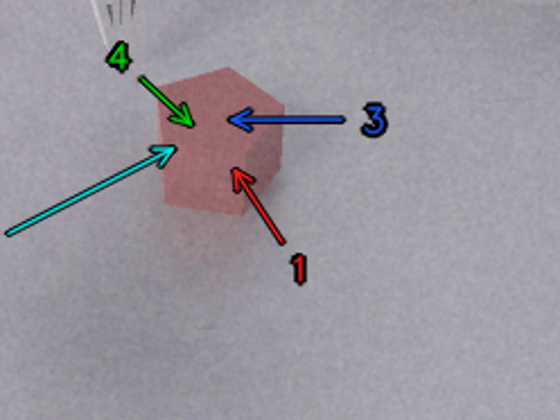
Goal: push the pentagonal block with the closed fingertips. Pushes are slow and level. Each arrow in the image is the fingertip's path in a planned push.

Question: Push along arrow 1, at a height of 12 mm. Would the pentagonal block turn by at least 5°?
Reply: No.
